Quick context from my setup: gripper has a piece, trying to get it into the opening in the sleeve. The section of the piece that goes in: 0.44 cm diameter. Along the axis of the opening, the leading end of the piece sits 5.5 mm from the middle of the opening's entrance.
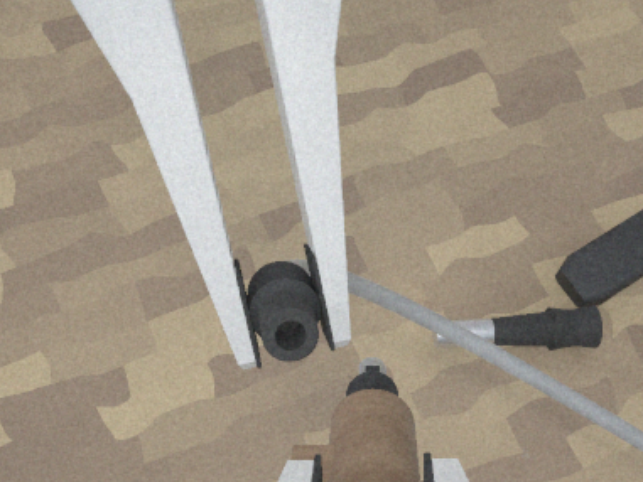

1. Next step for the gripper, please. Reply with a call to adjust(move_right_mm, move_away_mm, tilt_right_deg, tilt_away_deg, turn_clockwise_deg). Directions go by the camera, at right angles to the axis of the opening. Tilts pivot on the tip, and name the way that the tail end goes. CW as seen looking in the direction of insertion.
adjust(-10.5, -7.4, 9, 0, 0)
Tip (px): (371, 369)
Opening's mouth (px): (290, 336)
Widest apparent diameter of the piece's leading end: 28 px
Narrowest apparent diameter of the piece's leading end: 25 px
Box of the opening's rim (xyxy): [274, 321, 306, 350]
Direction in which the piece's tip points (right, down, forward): [-0.01, -0.33, 0.94]
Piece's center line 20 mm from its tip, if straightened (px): (395, 425)
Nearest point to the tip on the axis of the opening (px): (293, 348)
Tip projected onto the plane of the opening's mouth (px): (366, 356)
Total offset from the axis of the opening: 13 mm
